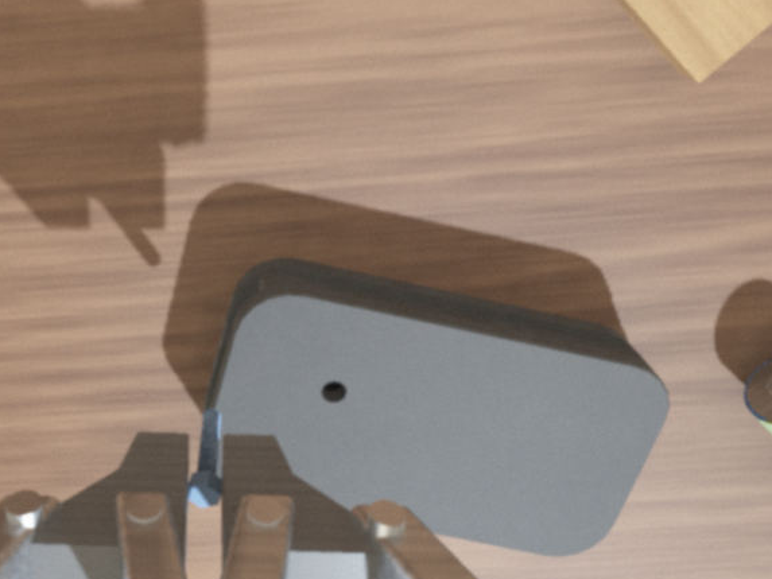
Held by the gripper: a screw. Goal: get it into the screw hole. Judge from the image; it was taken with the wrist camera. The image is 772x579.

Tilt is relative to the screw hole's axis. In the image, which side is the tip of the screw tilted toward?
Right

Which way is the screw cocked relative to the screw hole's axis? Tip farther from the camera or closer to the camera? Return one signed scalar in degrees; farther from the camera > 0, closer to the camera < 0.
-7

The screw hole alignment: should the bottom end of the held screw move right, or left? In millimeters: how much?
20.3 mm right

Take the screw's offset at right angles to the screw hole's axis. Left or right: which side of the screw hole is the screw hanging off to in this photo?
left
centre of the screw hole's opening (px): (334, 392)
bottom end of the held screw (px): (212, 414)
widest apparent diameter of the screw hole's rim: 26 px
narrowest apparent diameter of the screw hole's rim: 21 px
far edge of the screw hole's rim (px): (334, 402)
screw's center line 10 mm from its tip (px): (207, 462)
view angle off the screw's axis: 44°
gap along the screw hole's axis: 4.6 mm
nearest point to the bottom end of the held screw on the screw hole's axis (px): (337, 408)
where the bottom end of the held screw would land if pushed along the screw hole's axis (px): (212, 397)
